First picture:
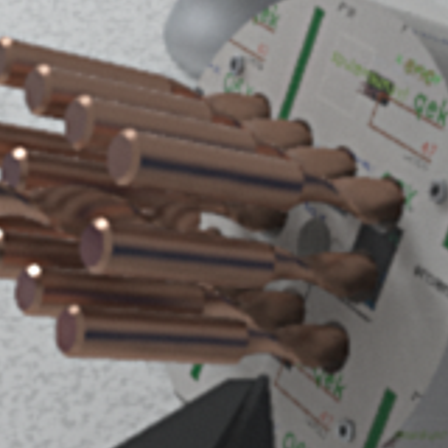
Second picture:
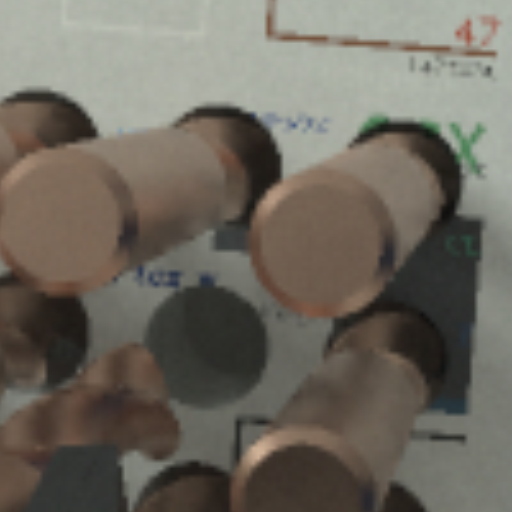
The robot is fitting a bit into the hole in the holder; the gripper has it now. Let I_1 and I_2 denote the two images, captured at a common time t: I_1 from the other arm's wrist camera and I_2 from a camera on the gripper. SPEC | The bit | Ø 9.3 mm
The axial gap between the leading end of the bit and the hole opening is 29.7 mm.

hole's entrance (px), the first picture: (313, 244)
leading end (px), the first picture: (194, 227)
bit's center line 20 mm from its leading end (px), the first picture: (100, 214)
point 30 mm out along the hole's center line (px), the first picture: (192, 227)
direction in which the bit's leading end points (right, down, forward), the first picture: [0.64, 0.04, 0.77]
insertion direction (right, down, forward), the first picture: [0.64, 0.04, 0.76]
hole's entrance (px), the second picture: (206, 347)
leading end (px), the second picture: (142, 400)
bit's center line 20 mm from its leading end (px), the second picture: (83, 449)
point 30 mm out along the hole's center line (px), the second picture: (139, 402)
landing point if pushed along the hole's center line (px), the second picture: (208, 346)
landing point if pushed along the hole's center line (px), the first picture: (314, 244)

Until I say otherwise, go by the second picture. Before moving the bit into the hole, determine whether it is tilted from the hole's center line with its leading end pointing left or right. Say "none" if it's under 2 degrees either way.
none

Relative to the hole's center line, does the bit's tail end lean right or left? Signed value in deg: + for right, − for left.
0

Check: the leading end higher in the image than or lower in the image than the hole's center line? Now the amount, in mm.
0.0 mm
